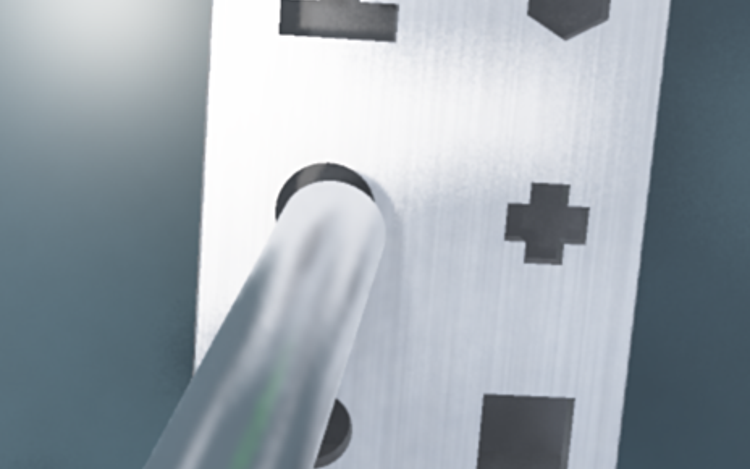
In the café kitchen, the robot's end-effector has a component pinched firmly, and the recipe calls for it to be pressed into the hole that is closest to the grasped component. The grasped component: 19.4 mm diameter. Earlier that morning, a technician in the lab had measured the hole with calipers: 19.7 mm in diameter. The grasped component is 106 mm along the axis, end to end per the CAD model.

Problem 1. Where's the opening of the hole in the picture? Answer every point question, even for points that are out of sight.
(325, 212)
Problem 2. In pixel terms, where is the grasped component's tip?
(334, 226)
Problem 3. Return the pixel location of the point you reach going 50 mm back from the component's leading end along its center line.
(274, 367)
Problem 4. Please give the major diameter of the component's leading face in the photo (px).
84 px
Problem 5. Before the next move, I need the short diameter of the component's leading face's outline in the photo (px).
75 px
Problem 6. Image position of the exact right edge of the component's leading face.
(376, 230)
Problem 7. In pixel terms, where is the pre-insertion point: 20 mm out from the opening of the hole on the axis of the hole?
(332, 235)
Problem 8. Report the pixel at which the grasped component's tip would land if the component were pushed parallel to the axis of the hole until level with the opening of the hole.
(330, 212)
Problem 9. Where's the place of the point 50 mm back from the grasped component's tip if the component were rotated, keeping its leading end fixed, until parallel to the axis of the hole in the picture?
(358, 303)
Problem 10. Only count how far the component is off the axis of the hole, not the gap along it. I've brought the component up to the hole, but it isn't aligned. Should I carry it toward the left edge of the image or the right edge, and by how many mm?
The left edge, 1.0 mm
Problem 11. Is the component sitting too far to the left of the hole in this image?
No
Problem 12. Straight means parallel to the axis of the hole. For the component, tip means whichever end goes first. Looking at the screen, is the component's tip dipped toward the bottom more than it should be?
No
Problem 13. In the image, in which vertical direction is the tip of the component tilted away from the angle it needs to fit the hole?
Up
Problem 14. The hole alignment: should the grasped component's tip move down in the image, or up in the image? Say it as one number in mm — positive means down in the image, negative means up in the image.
0.0
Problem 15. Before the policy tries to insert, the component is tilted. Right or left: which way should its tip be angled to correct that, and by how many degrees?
Left, 14 degrees
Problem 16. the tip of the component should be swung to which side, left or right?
left
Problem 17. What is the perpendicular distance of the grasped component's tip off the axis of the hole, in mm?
1.0 mm
